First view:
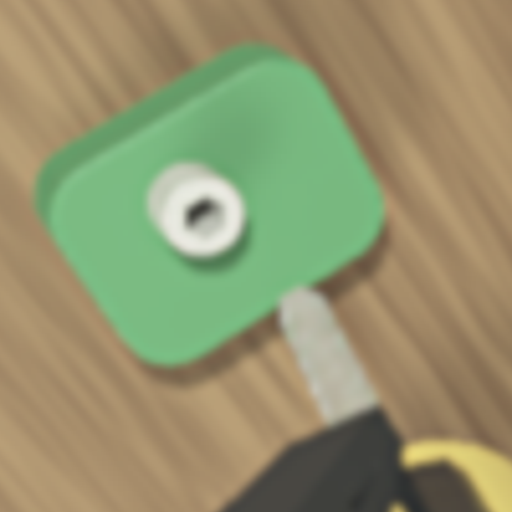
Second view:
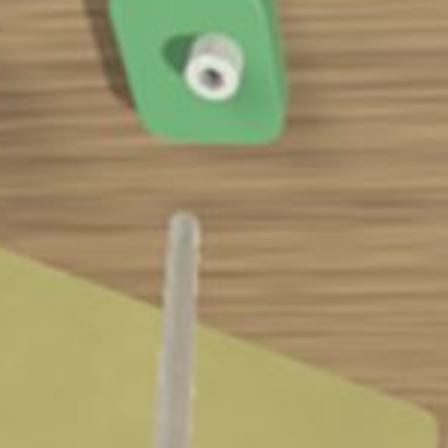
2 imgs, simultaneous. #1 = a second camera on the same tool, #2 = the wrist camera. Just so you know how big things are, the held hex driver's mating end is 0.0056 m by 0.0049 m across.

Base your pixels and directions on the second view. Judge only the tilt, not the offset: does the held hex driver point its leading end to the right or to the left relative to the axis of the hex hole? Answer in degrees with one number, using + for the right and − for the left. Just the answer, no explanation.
-7
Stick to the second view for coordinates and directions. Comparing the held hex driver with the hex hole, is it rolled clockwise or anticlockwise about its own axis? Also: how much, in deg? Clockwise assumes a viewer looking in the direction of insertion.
Unclear from this view: probably between 10° clockwise and 19° anticlockwise. I'd look again from closer, or from another side.
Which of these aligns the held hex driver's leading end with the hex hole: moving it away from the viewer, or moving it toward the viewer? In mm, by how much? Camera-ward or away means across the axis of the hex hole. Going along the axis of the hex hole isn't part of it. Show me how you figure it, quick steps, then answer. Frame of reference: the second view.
The second view: leading end at (184, 222), hex hole at (211, 79)
The first view: leading end at (300, 308), hex hole at (205, 217)
Let g be the gap along the axis, d the offset away from the second view's camera, and s the offset to the right in the second view
s ≈ 2.3 mm
In the second view it looks 26.8 mm out along the axis: 0.66 g + 0.75 d = 26.8
In the first view it looks 0.2 mm across the axis (down is positive): -0.81 d - 0.59 s = 0.2
Solving: g = 42.8 mm, d = -1.9 mm
Final answer: Away, 1.9 mm
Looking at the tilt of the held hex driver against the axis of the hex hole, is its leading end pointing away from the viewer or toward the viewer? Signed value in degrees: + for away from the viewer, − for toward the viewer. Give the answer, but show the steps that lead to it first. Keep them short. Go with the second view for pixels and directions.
If it were straight, the held hex driver would be seen about 48° from end-on
It's seen about 36° from end-on
Its back end leans 48 - 36 = 12° toward the viewer, so its leading end points away from the viewer
Final answer: 12
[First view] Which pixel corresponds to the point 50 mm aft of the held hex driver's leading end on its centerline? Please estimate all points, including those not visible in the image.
(366, 438)
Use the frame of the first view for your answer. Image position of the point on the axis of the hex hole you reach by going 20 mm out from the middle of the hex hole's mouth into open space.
(254, 262)
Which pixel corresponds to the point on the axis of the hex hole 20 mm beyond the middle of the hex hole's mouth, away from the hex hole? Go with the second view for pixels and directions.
(193, 143)
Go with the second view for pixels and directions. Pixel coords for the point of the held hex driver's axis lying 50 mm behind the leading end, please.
(174, 405)
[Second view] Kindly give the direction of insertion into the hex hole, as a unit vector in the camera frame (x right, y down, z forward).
[0.09, -0.83, 0.55]
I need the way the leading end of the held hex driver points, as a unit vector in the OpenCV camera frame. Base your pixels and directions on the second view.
[-0.09, -0.74, 0.67]
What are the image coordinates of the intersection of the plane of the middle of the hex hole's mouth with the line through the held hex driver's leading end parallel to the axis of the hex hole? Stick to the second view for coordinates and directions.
(223, 75)
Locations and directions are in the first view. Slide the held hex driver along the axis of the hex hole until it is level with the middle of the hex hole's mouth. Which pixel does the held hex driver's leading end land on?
(188, 204)
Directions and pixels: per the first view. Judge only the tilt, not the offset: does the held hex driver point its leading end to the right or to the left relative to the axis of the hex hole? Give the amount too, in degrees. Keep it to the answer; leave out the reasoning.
Right, 12°
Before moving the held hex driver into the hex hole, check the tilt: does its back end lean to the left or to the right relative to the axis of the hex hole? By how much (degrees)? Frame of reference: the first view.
Left, 12°
